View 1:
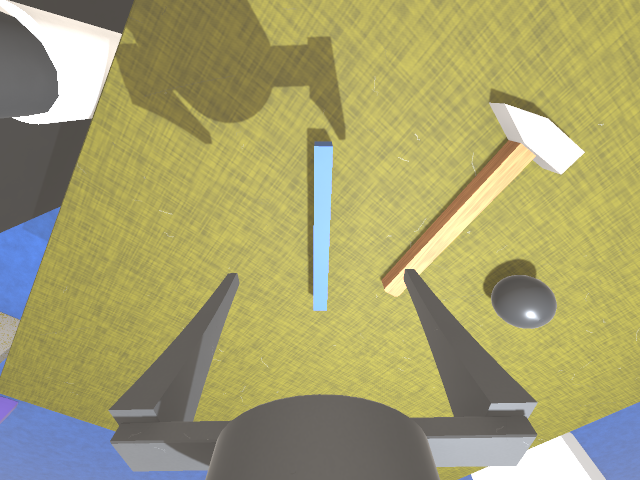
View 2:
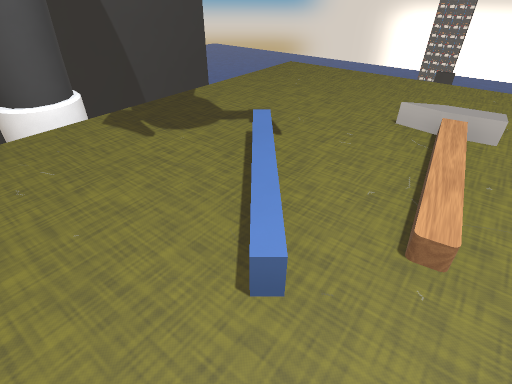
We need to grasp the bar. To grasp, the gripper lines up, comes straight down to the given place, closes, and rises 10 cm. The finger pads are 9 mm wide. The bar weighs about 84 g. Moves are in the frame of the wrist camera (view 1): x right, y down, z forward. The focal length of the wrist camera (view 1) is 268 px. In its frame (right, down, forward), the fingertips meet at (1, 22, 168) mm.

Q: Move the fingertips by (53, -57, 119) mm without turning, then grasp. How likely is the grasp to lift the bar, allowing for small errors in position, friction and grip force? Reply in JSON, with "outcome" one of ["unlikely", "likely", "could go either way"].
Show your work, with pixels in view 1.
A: Open fingertips: (321, 209) and (418, 206)
Their height above the table: 13 mm
Way in: a finger hits the bar at (321, 217).
Answer: {"outcome": "unlikely"}

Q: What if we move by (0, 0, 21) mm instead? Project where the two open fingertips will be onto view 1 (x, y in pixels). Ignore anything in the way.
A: (247, 273) and (394, 270)

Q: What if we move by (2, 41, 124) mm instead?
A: (275, 299) and (370, 297)

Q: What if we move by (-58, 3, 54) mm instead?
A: (188, 271) and (313, 268)

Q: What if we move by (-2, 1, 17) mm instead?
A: (242, 276) and (393, 272)

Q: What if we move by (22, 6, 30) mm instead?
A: (280, 279) and (421, 276)

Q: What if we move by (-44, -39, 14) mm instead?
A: (180, 218) and (333, 213)

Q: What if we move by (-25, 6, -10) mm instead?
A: (190, 289) and (366, 285)
